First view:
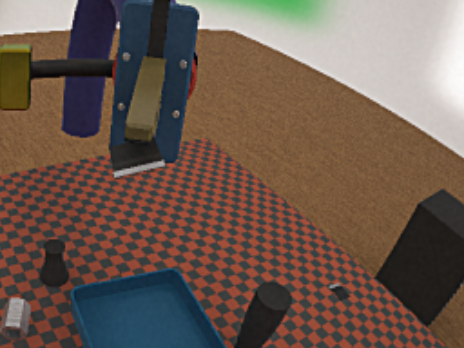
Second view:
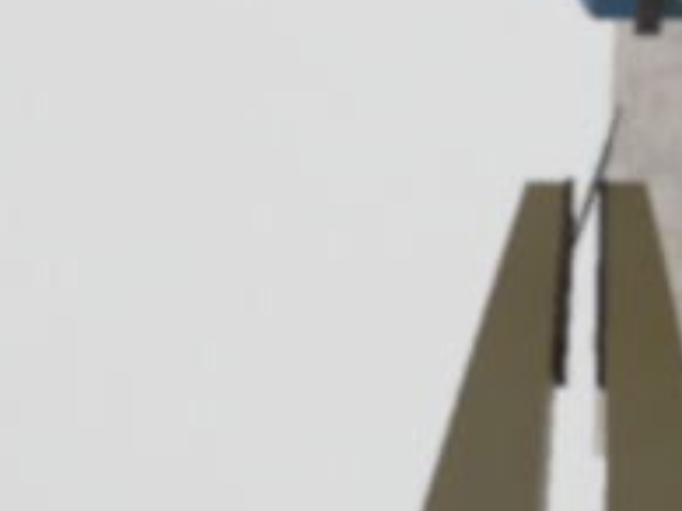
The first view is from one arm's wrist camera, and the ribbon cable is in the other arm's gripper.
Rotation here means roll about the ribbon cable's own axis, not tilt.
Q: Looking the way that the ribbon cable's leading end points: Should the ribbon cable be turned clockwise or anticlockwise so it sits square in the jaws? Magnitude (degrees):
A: 18° anticlockwise

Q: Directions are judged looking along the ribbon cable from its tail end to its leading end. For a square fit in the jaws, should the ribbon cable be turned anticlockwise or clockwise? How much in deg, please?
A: 18° anticlockwise

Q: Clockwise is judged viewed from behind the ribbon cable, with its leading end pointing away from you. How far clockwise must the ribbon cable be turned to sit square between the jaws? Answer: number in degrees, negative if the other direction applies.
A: -18

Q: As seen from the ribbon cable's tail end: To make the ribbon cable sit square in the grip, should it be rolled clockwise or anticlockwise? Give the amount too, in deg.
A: 18° anticlockwise
